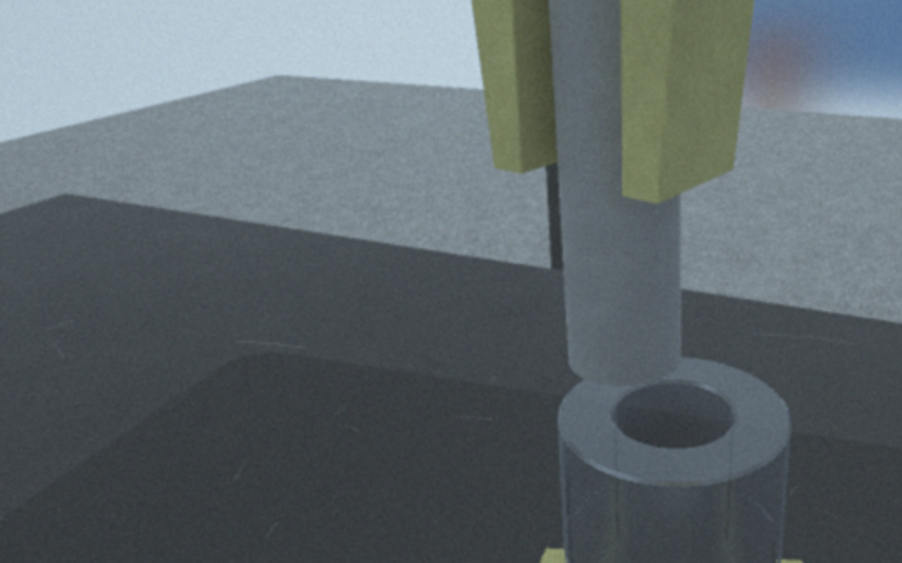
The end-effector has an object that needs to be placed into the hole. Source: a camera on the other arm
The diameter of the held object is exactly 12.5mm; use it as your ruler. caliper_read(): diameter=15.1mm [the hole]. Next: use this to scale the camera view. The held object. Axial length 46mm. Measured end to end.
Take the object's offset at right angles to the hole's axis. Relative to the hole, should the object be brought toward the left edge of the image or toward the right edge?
It should be brought toward the right edge.
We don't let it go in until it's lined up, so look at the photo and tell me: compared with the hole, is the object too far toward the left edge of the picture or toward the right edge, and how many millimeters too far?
Toward the left edge, 5.8 mm
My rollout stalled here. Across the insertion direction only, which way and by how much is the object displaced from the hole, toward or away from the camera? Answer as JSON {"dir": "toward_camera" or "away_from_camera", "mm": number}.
{"dir": "toward_camera", "mm": 7.5}
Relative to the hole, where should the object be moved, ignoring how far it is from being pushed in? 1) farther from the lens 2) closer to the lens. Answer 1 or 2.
1
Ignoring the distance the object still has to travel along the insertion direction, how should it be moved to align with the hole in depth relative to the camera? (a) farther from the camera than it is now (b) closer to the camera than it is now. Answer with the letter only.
a
